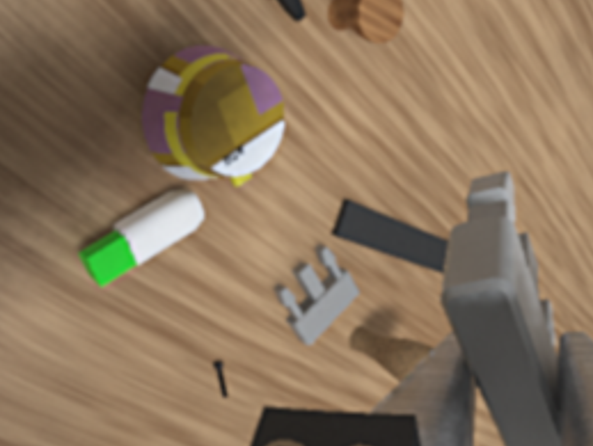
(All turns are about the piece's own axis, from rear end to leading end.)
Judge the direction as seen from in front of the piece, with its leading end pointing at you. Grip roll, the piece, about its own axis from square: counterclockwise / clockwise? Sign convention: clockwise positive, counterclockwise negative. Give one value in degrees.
+15
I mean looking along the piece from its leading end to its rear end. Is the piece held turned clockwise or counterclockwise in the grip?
Clockwise
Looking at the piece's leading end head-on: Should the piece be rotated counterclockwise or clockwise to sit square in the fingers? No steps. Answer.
Counterclockwise
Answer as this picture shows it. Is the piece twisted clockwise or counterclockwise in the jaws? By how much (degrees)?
Counterclockwise, 15 degrees
